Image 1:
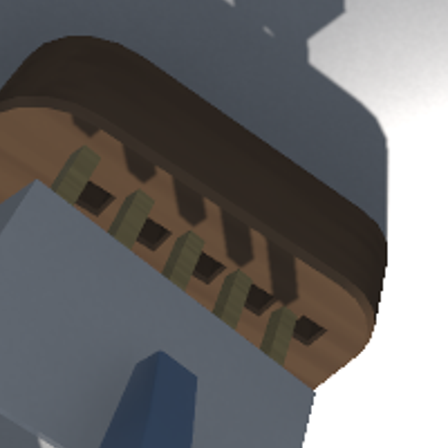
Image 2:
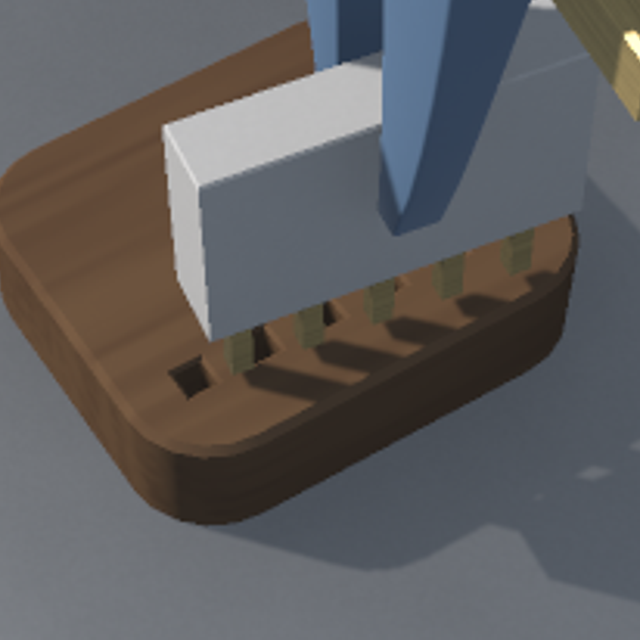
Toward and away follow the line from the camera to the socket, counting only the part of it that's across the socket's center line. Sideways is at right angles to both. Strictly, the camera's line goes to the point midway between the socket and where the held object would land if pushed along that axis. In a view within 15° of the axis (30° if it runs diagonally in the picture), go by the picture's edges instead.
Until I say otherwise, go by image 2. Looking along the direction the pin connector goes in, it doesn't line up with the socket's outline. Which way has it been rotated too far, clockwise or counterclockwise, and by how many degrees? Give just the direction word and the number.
clockwise 9
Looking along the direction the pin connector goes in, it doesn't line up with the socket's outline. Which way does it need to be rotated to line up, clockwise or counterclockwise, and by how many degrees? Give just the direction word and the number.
counterclockwise 9
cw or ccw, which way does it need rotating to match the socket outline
ccw
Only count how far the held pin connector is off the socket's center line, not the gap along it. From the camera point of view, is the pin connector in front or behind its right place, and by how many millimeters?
In front, 1 mm
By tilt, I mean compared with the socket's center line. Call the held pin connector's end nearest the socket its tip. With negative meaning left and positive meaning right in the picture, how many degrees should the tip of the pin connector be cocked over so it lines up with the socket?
-2°
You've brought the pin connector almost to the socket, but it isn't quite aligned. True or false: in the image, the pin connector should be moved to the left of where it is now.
True
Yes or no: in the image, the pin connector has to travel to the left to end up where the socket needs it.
Yes
